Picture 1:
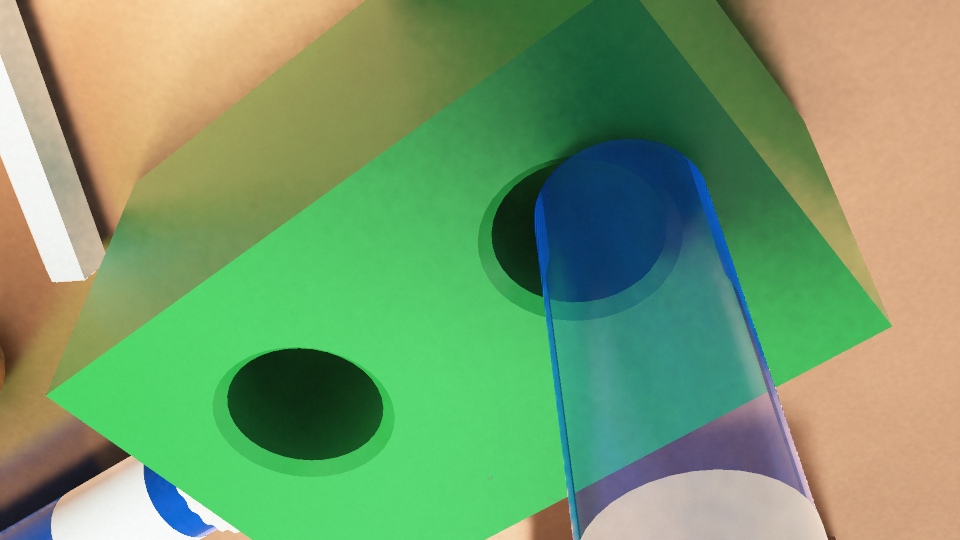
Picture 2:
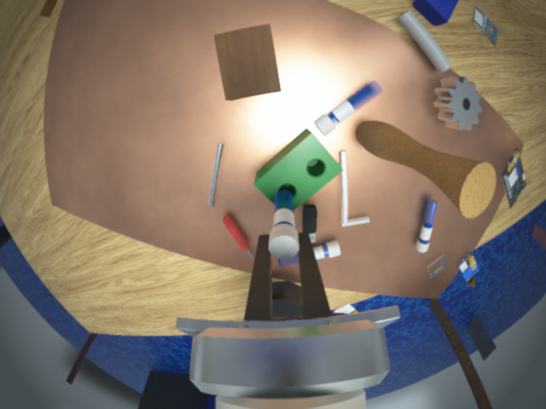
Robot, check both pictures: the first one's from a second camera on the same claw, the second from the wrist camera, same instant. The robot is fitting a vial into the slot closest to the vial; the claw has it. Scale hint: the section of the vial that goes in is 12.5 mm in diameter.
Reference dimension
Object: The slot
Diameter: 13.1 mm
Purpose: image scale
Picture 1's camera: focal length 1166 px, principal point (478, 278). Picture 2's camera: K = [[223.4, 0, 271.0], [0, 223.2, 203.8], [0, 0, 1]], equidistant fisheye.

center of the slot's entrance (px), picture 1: (579, 242)
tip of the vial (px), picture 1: (620, 206)
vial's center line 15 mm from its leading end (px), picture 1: (651, 344)
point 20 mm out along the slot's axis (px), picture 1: (602, 439)
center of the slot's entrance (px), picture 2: (287, 192)
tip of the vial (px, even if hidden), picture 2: (284, 197)
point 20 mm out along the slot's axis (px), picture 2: (288, 204)
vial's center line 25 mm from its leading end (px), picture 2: (284, 212)
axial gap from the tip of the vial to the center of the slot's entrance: 0 mm
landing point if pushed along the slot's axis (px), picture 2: (284, 196)
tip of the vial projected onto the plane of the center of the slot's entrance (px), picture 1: (619, 203)

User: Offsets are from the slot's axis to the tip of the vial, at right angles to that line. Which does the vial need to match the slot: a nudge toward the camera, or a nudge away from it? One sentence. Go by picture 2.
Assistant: It needs a nudge toward the camera.

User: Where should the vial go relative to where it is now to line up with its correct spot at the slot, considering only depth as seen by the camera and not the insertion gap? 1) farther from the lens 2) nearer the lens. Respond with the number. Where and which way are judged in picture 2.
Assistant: 2

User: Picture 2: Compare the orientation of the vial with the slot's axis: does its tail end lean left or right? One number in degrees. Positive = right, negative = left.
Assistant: -1.9

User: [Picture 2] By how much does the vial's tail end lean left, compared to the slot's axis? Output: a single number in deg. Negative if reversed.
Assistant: 1.9

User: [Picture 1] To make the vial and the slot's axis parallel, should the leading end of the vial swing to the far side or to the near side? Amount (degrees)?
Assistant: 0.4 degrees to the far side
